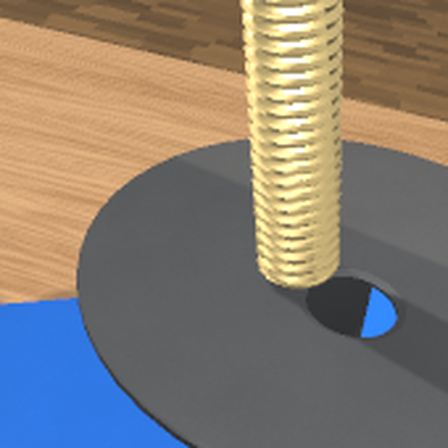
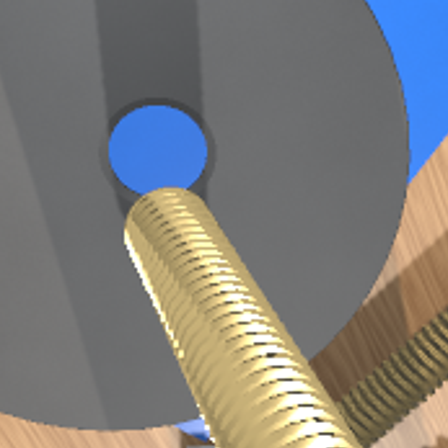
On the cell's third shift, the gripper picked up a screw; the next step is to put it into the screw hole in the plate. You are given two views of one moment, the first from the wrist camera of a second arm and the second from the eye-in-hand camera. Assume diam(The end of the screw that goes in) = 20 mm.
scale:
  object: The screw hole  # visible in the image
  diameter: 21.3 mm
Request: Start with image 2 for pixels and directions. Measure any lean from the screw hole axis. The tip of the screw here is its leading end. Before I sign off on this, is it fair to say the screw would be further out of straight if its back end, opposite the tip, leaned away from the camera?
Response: Yes
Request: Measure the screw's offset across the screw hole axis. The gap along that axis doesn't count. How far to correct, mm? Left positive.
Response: 1 mm
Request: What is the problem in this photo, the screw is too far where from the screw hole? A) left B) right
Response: B
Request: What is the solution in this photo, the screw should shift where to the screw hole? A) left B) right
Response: A
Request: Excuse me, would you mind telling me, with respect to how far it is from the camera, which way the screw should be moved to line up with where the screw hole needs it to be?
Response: Nearer the camera
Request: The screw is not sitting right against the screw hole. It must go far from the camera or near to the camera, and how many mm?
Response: Near to the camera, by 15 mm.
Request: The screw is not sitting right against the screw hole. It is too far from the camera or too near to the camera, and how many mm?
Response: Too far from the camera, by 15 mm.
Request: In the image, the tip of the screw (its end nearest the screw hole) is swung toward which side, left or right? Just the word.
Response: left
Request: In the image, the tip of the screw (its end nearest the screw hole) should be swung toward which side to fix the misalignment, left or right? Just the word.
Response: right
